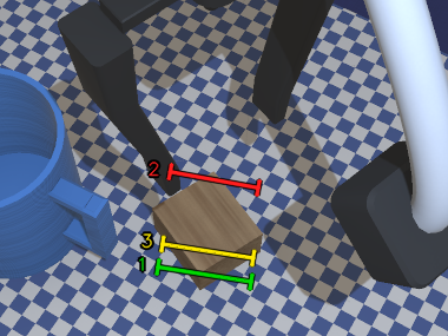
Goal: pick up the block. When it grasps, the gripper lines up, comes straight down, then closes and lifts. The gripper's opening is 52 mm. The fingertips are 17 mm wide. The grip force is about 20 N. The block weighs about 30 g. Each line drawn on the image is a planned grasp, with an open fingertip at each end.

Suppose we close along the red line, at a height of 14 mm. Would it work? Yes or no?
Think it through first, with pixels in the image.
Open fingertips: (170, 171) and (258, 187)
Way in: clear.
The fingers overlap it by 11 mm from their tips.
They meet a corner or a slope.
That's too steep for friction to hold.
Answer: No
